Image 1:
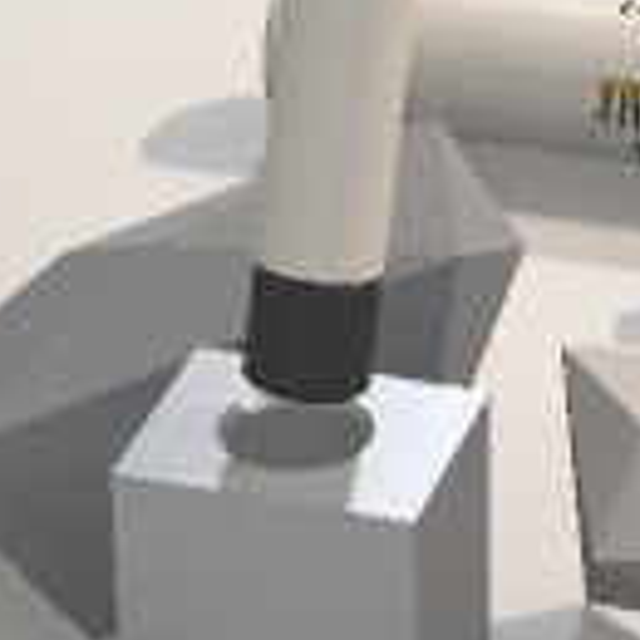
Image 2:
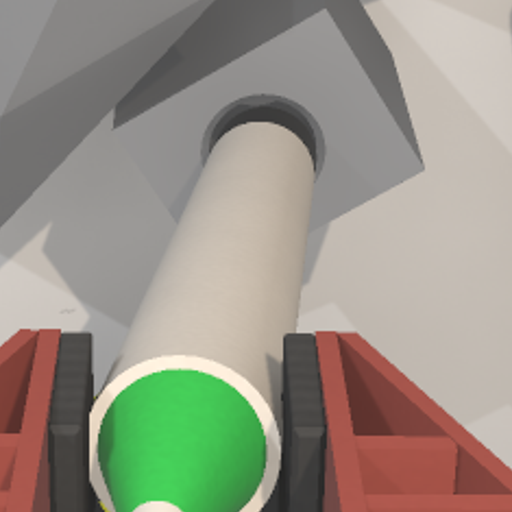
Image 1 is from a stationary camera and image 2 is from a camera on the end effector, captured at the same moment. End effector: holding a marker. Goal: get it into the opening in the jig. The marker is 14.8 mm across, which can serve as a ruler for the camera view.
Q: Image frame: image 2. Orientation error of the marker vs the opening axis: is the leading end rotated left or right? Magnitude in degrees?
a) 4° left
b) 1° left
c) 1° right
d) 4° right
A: d
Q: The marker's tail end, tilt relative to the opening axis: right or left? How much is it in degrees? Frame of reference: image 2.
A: 4° left
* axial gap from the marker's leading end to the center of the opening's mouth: 5.2 mm
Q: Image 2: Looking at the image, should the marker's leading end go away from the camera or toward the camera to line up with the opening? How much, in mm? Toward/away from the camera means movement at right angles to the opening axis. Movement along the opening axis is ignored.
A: 1.6 mm away
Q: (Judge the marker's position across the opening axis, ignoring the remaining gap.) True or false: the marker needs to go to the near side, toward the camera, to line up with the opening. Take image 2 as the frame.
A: False
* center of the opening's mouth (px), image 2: (263, 152)
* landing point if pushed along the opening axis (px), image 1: (306, 425)
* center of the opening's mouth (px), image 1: (295, 429)
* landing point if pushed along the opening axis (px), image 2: (264, 142)
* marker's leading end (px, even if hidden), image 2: (265, 156)
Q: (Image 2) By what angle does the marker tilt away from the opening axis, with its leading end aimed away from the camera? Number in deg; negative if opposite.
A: 14
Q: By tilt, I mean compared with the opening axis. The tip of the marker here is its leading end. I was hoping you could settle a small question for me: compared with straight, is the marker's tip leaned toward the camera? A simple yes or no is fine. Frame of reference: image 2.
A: No
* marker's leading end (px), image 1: (305, 386)
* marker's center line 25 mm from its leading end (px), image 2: (255, 190)
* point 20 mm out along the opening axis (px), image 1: (291, 277)
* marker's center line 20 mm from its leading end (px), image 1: (324, 218)
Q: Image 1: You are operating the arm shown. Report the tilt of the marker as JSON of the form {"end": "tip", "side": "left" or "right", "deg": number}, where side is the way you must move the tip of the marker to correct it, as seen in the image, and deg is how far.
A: {"end": "tip", "side": "right", "deg": 7}
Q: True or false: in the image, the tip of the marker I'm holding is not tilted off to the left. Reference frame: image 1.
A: False
